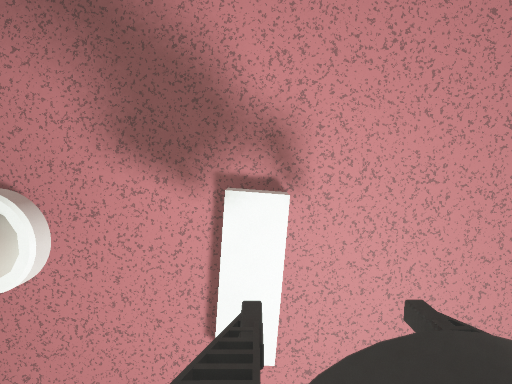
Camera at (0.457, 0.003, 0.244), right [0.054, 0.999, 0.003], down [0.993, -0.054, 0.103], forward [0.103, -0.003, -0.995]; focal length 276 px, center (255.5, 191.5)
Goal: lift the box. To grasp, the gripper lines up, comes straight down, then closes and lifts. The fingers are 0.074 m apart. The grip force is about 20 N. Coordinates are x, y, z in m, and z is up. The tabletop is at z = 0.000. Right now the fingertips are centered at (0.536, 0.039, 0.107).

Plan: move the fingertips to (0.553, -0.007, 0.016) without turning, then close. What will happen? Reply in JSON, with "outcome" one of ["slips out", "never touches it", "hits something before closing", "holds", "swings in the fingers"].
{"outcome": "holds"}

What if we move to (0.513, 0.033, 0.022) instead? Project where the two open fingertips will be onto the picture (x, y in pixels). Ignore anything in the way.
(250, 230) and (341, 229)

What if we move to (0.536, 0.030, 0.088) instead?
(245, 294) and (370, 294)

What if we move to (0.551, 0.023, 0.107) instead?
(231, 340) and (372, 340)

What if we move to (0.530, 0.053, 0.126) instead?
(293, 319) and (457, 318)

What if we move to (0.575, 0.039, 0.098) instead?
(264, 367) and (394, 367)

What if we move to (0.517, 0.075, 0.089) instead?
(321, 261) and (450, 261)

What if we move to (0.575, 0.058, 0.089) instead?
(295, 356) and (419, 356)
